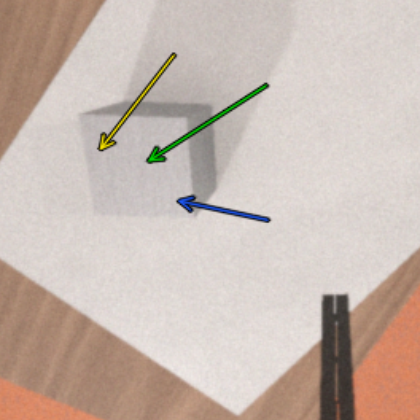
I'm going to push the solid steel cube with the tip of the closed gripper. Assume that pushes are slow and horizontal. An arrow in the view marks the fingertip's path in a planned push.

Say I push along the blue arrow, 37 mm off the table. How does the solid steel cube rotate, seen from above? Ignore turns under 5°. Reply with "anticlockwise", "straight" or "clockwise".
clockwise
